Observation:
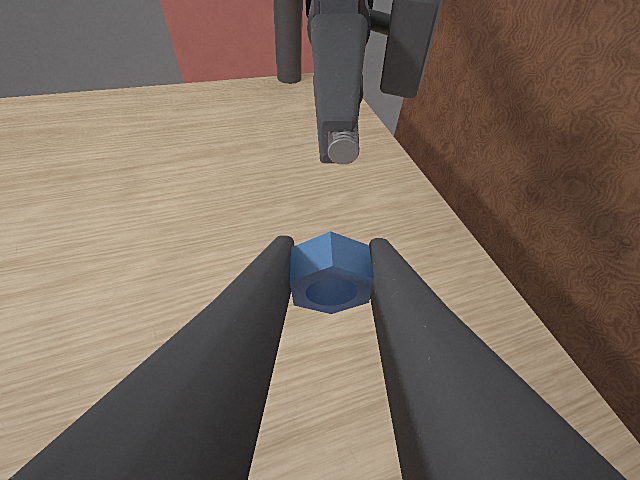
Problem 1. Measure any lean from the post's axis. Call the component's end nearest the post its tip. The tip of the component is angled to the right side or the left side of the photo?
It is angled to the left side.

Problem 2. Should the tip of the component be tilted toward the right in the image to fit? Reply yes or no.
yes

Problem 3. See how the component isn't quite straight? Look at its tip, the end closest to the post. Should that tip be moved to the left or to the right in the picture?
Right

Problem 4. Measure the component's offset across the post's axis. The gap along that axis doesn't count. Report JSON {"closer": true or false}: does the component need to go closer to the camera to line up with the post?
{"closer": false}

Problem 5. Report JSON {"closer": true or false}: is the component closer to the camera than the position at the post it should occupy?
{"closer": true}

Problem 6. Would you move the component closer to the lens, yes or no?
No

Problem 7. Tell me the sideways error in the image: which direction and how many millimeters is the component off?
Left, 5 mm

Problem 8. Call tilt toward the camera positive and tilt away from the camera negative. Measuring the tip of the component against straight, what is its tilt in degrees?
-4°

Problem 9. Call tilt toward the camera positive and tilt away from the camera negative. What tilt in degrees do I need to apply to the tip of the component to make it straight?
+4°

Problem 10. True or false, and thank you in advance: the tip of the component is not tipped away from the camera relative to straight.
False
